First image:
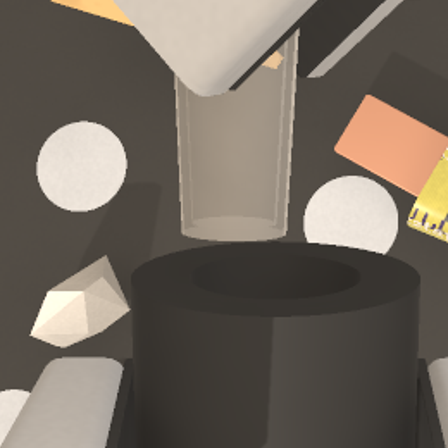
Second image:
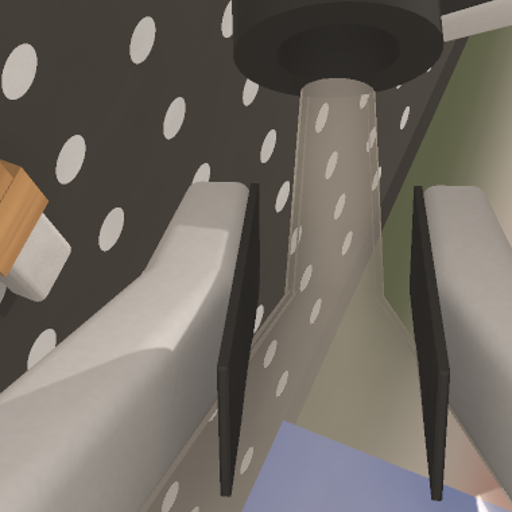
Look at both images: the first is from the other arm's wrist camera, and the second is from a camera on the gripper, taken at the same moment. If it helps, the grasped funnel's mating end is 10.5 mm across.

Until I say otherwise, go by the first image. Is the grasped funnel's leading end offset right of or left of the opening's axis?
Left

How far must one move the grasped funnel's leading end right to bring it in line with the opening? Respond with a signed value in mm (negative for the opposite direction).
3.3

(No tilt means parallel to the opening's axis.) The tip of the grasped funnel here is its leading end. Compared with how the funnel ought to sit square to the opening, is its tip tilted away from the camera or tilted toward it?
Toward it

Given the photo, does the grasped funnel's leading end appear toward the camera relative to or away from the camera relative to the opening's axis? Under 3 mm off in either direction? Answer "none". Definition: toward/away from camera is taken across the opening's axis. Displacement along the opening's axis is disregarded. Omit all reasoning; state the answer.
none

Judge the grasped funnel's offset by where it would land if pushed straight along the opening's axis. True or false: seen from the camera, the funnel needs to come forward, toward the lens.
True
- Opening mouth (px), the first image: (275, 275)
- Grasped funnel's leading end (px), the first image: (234, 232)
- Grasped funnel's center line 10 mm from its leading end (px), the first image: (235, 107)
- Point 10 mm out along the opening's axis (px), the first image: (275, 152)
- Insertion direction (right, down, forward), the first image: [0.00, 0.95, 0.31]
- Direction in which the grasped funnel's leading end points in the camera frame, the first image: [-0.01, 0.97, 0.25]
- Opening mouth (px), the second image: (338, 53)
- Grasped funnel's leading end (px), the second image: (337, 93)
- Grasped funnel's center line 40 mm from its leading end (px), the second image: (331, 458)
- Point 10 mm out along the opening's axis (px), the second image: (343, 137)
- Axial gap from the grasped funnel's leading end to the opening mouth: 3.2 mm
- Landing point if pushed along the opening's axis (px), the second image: (336, 68)
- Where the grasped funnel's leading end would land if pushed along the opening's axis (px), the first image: (234, 271)
